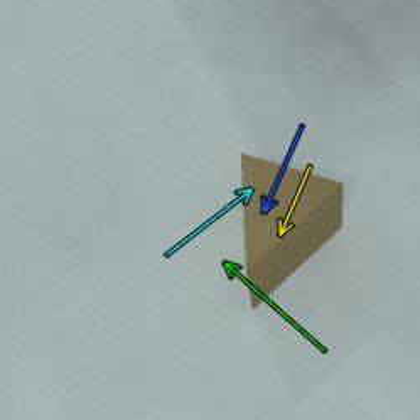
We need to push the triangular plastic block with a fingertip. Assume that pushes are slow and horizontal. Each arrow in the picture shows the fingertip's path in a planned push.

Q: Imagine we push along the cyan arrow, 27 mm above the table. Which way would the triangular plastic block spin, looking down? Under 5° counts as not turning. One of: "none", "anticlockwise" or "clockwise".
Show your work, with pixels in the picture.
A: The push goes from (166, 254) to (251, 189).
In the picture, it goes mostly right.
The center of mass is at (278, 223). Projected to the push's height, it's at (277, 208).
The push's line passes above the center of mass.
Pushing right, above the center of mass, turns it clockwise.
Answer: clockwise
